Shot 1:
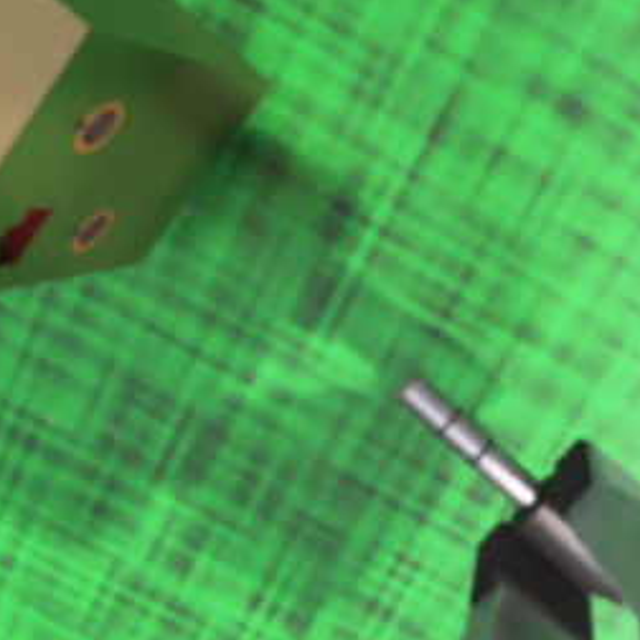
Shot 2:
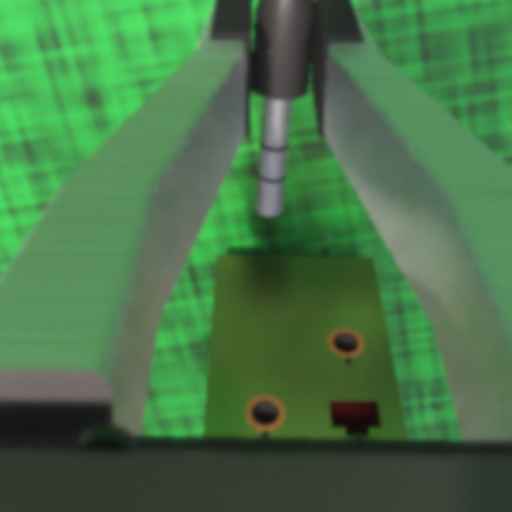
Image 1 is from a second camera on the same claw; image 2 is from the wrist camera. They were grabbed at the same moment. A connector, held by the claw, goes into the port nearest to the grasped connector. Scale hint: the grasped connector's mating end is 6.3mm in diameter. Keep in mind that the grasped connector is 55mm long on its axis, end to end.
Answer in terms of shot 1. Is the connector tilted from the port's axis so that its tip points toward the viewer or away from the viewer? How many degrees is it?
Toward, 6°
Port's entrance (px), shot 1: (99, 127)
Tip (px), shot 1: (404, 383)
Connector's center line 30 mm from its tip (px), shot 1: (533, 499)
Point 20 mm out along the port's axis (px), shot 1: (202, 214)
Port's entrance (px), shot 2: (265, 412)
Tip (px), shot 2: (268, 211)
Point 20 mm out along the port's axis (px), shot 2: (266, 352)
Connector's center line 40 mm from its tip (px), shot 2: (282, 43)
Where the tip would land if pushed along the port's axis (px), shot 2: (263, 414)
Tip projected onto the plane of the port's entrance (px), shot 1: (100, 124)
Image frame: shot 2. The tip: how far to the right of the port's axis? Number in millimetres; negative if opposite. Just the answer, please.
-0.5
